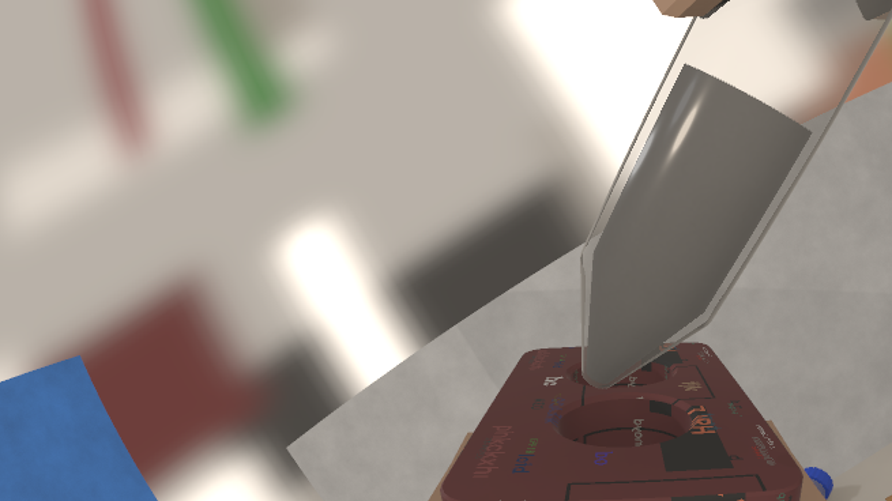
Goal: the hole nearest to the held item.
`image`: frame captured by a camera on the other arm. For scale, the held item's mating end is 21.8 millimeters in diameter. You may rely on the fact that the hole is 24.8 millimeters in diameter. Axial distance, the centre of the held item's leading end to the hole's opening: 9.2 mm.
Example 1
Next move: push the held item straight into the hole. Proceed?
Not yet. Swing the held item's back end 26 degrees left and 22 degrees away from the camera, pivoting on its tip. Move the held item 5 mm right and 5 mm away from the camera. Then guide it straight in.
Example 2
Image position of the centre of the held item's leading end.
(596, 377)
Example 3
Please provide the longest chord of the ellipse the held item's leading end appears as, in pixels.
32 px
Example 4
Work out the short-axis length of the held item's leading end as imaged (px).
18 px
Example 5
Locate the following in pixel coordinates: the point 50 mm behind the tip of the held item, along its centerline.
(748, 98)
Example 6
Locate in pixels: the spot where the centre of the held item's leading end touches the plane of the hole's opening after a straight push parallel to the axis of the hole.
(599, 428)
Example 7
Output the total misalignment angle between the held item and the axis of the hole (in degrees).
33 degrees
